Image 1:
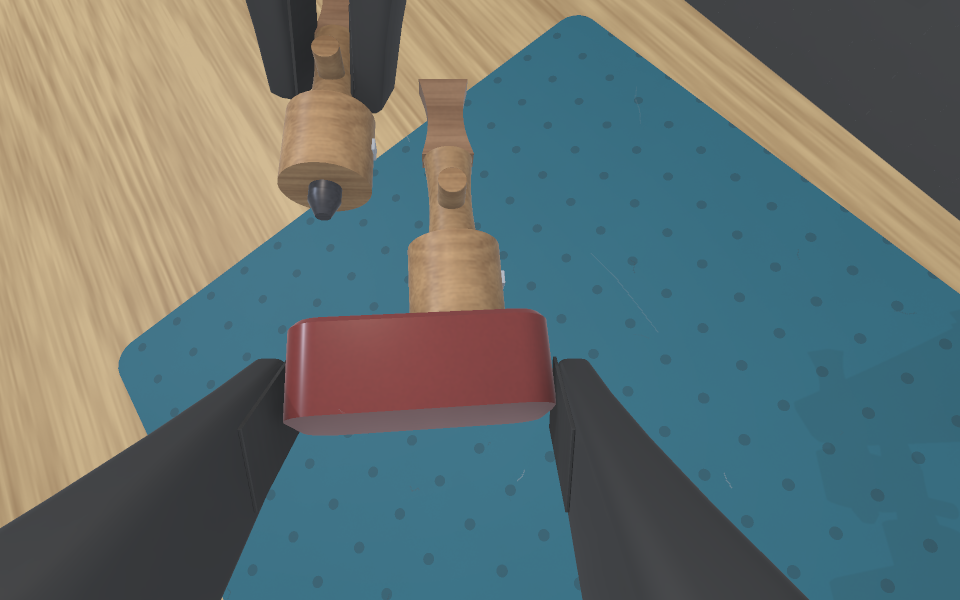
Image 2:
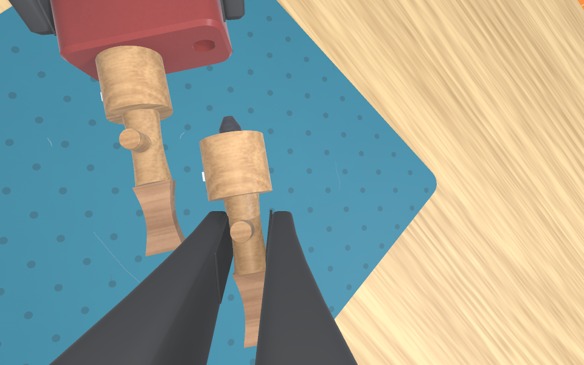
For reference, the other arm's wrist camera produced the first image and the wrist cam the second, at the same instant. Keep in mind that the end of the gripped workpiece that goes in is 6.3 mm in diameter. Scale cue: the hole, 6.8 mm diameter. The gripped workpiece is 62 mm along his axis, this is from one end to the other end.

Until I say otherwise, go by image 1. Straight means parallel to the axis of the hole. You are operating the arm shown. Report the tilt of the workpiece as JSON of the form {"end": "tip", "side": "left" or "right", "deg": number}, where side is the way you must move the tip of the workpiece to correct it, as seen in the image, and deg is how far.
{"end": "tip", "side": "right", "deg": 3}

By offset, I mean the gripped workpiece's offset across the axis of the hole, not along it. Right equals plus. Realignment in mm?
3 mm

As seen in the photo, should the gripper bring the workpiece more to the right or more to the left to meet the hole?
It should bring it more to the right.

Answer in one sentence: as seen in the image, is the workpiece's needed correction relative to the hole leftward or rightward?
Its needed correction is rightward.

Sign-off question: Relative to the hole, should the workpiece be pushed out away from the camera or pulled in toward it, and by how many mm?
Out away from the camera, 2 mm

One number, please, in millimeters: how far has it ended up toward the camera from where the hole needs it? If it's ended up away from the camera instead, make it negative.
+2 mm

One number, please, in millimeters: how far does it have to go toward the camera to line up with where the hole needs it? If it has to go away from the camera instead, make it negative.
-2 mm
